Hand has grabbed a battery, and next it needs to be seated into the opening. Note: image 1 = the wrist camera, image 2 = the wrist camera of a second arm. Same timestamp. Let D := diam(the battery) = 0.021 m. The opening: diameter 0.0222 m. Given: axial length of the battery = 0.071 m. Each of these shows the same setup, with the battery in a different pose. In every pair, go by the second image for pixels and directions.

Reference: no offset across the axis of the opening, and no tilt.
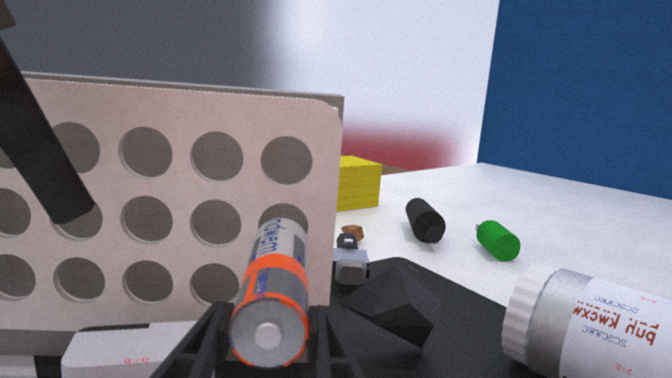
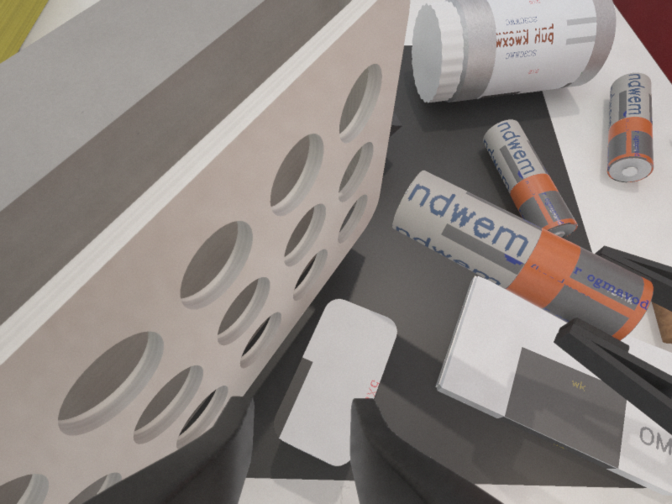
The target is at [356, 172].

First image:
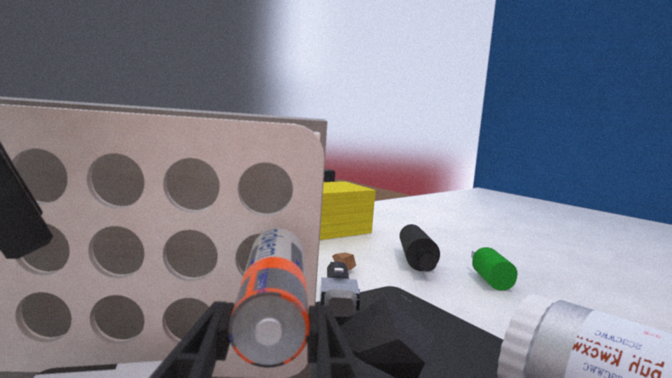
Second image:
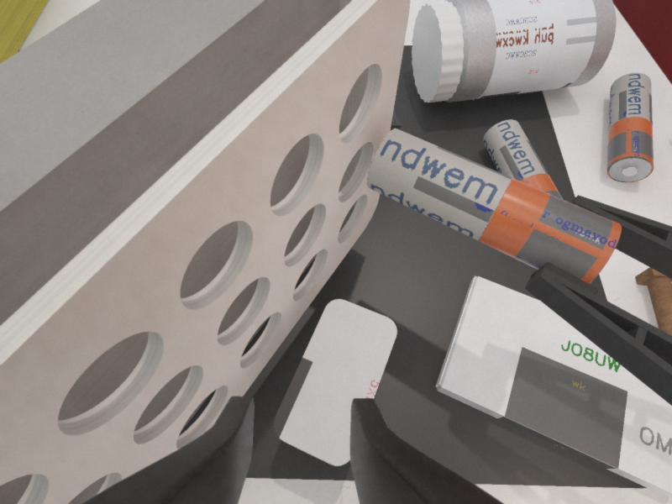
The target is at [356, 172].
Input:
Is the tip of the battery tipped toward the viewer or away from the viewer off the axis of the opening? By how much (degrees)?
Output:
0.7° away
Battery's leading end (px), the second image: [382, 158]
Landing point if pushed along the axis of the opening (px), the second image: [367, 151]

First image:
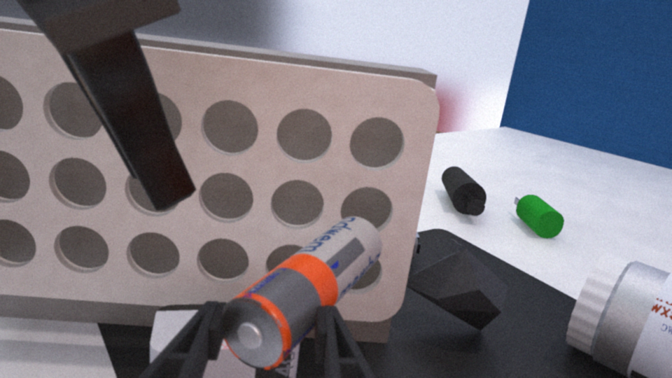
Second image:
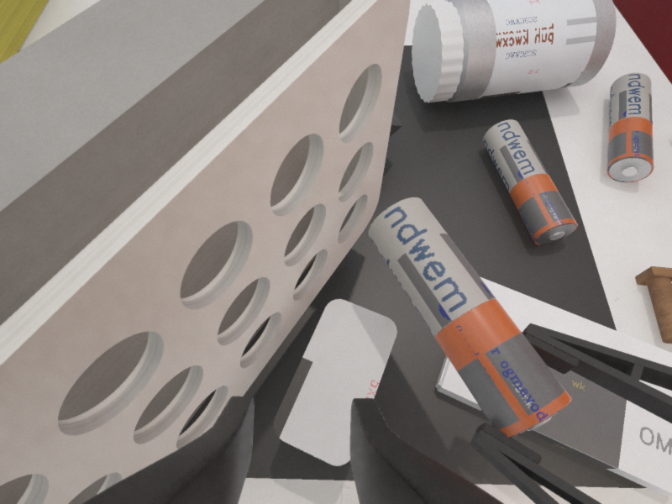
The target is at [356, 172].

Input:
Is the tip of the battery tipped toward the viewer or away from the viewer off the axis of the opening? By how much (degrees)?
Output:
16.6° away
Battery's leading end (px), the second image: [395, 218]
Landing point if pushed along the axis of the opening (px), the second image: [347, 192]

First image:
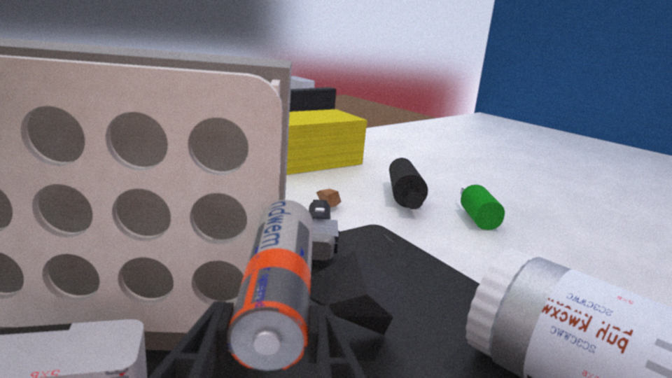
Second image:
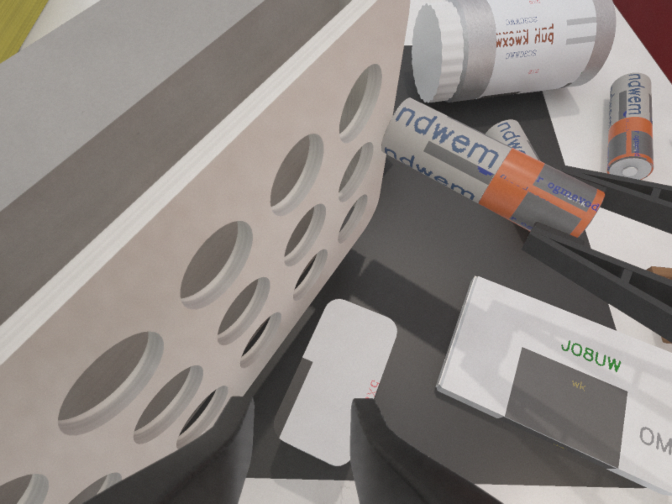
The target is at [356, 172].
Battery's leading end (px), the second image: [396, 125]
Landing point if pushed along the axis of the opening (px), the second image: [395, 125]

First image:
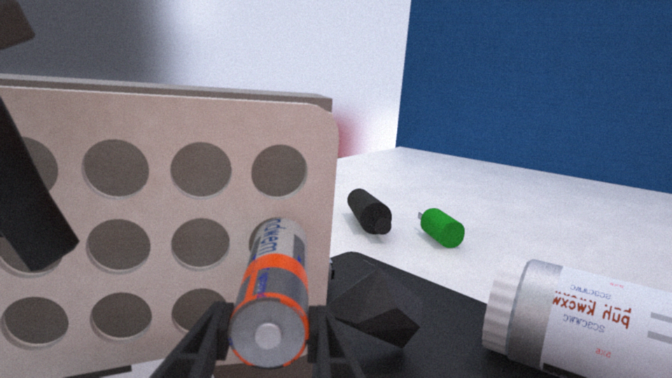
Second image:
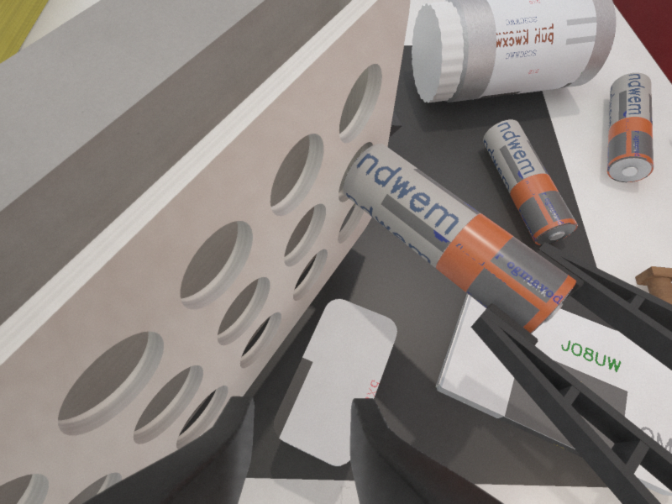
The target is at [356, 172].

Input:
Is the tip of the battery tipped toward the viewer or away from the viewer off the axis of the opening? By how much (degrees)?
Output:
8.0° away
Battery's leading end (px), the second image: [364, 170]
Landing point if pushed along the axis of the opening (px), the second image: [358, 167]
